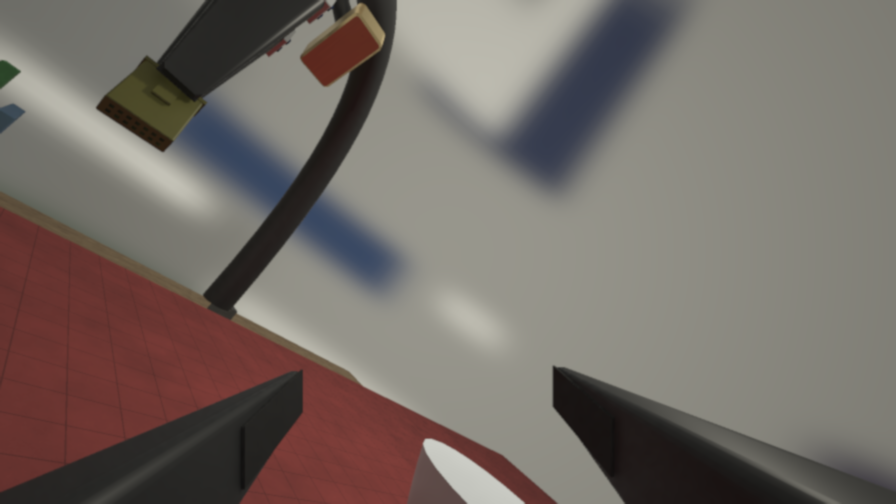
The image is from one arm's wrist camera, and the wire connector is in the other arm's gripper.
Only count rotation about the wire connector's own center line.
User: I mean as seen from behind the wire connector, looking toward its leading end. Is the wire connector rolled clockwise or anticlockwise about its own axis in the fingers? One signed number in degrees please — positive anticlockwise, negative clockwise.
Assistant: -5
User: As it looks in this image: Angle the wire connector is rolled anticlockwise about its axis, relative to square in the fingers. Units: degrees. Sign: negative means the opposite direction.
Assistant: +5
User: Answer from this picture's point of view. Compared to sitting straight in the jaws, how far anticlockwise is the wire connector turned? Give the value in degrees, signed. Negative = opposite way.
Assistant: +5
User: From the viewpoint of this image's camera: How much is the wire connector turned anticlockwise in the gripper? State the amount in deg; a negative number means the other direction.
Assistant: +5
